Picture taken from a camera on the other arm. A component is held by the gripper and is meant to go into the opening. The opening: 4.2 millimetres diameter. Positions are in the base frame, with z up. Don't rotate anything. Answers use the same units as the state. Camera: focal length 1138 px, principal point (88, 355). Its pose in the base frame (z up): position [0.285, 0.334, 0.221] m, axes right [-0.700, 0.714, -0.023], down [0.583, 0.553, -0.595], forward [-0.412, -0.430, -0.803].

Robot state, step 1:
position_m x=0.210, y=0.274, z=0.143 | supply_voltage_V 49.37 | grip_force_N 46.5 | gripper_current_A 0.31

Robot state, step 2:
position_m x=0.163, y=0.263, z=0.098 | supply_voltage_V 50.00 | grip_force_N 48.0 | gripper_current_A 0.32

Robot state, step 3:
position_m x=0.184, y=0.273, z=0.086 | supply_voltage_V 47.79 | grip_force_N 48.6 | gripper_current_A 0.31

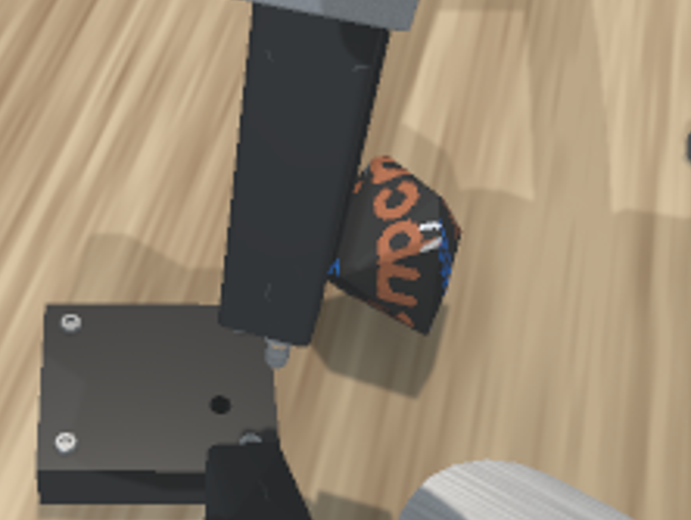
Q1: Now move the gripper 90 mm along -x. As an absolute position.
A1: x=0.094, y=0.273, z=0.086
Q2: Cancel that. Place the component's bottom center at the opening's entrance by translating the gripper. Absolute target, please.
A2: x=0.188, y=0.265, z=0.068
